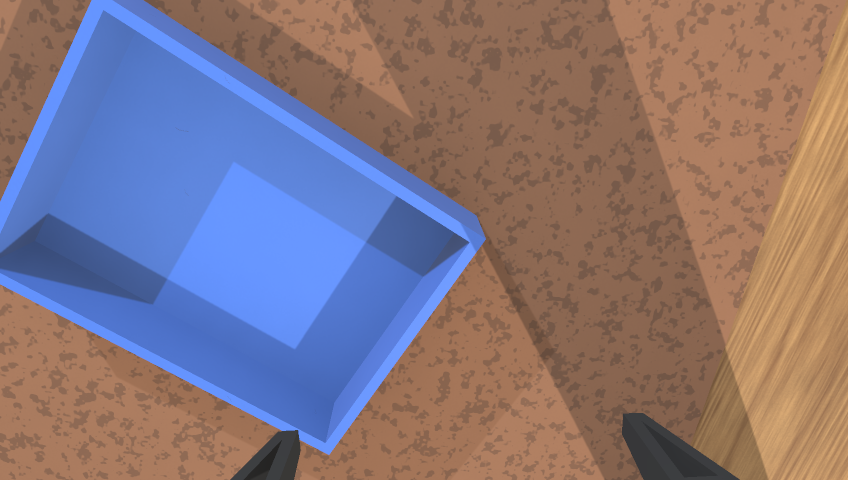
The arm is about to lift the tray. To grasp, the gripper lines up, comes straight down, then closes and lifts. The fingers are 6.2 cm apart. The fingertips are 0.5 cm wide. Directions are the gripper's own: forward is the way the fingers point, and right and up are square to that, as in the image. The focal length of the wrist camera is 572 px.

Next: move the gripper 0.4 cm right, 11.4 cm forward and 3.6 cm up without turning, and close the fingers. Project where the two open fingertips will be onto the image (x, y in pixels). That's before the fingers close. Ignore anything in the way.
(357, 151) and (528, 143)

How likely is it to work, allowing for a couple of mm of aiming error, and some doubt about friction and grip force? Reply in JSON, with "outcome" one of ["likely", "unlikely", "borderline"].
{"outcome": "unlikely"}
